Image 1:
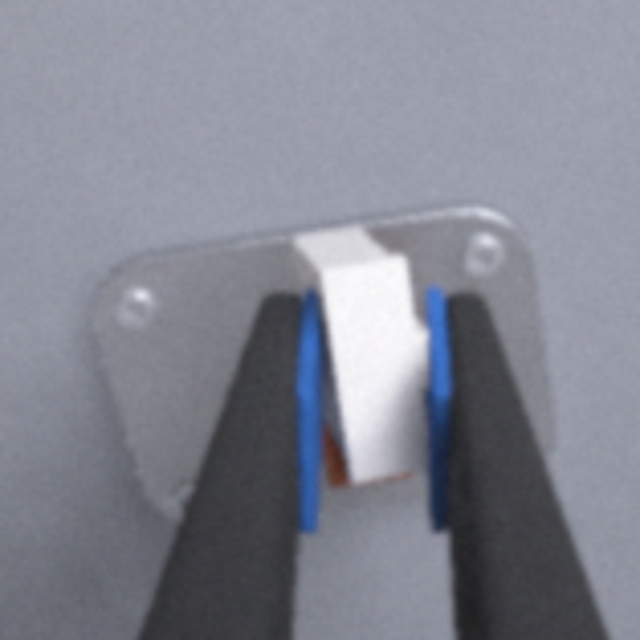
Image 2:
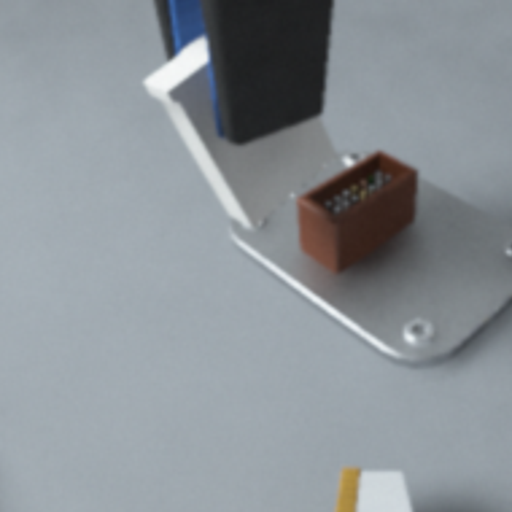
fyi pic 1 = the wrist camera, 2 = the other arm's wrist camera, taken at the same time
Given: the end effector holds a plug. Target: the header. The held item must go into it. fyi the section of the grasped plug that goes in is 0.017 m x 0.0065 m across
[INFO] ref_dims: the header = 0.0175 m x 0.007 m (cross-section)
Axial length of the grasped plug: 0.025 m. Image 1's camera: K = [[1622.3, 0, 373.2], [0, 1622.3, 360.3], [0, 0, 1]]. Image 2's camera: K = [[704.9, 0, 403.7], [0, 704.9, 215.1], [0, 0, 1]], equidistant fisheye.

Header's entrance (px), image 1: x=355, y=409
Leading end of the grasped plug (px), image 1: x=337, y=316
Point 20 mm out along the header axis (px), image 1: x=353, y=517
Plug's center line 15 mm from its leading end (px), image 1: x=360, y=347
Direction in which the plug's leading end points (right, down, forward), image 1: [-0.16, -0.21, 0.96]
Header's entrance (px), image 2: x=359, y=183
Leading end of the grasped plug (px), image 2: x=284, y=186
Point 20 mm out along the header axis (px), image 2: x=359, y=74
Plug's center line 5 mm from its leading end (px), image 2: x=270, y=161
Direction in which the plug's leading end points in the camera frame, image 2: [0.29, 0.70, 0.65]
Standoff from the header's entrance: 6.8 mm
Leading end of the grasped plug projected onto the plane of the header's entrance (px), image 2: x=287, y=222
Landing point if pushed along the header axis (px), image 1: x=338, y=285
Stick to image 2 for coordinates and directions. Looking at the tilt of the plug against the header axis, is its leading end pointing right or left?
Right
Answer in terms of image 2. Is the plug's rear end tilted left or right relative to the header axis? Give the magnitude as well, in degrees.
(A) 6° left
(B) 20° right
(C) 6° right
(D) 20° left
D
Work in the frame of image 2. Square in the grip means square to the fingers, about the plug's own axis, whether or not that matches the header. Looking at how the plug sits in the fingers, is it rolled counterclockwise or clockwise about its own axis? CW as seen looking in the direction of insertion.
Counterclockwise
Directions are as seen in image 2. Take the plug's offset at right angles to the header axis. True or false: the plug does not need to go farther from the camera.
False
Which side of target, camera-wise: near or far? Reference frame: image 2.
Near.
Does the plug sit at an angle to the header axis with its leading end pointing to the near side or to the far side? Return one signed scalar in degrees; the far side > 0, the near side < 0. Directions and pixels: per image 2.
1
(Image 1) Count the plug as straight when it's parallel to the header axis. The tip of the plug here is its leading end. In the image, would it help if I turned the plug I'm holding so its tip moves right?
Yes
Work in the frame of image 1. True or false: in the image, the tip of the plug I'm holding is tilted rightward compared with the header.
False
